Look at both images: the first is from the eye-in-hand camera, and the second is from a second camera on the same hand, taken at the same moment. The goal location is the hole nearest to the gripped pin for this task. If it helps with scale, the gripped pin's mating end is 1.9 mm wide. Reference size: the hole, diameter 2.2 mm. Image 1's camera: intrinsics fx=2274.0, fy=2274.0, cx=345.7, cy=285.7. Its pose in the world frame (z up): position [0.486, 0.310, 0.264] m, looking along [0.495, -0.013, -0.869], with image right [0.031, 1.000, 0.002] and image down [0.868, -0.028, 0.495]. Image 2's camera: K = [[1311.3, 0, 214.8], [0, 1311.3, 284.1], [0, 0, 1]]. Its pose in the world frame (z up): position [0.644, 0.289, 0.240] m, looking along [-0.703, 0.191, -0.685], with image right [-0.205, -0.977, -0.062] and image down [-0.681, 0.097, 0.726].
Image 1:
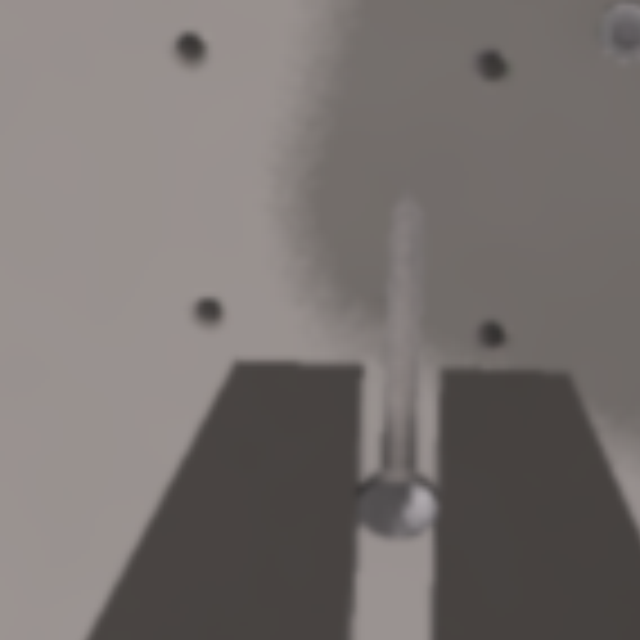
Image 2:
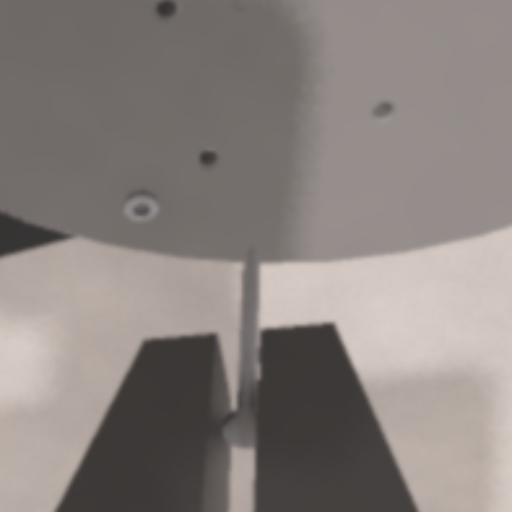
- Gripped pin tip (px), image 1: (408, 189)
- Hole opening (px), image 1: (490, 69)
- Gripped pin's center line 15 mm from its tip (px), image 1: (402, 348)
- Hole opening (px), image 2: (209, 159)
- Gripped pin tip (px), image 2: (252, 246)
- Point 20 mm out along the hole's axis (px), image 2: (239, 278)
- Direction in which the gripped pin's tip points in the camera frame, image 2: [0.04, -0.62, 0.79]
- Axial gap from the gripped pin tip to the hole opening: 17 mm
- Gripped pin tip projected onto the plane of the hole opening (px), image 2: (225, 150)
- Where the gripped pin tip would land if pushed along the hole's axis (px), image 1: (458, 76)
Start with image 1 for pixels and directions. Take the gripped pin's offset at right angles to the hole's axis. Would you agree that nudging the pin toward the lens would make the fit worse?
No
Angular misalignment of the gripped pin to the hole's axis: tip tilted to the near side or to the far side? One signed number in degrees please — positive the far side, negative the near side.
-4
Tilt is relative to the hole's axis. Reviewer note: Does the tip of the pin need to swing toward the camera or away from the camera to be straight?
The tip needs to swing 4° away from the camera.
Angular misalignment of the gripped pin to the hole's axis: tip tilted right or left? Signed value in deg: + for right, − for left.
-12
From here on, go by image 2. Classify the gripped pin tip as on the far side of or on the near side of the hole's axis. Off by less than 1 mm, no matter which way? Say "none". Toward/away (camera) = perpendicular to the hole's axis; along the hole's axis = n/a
none
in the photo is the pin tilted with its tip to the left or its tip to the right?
right
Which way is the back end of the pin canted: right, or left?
It's canted left.
